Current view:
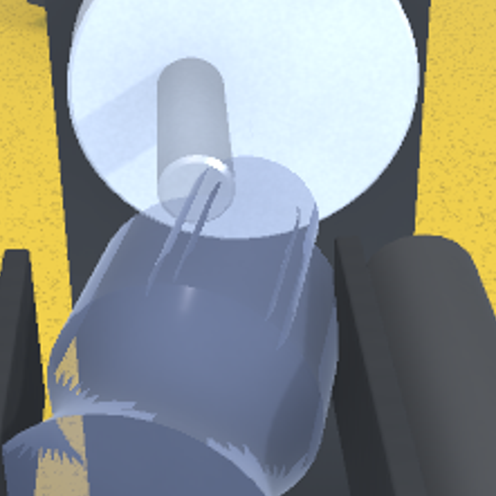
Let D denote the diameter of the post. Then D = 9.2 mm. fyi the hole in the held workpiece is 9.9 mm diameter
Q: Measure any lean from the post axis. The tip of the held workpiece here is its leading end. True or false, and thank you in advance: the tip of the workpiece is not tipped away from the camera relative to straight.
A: False

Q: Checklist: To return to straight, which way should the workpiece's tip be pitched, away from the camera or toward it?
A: The tip should be pitched 2° toward the camera.

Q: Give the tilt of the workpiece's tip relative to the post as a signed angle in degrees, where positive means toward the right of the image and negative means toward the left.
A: +14°

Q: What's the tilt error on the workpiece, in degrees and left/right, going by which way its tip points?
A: 14° right

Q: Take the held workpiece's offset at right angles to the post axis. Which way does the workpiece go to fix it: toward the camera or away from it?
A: Away from the camera, 4.5 mm.

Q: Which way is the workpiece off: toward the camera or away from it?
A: Toward the camera, 4.5 mm.

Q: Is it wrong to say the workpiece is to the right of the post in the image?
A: No

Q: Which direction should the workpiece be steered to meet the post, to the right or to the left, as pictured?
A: It should be steered to the left.

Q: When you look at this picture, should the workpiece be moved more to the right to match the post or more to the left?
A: left
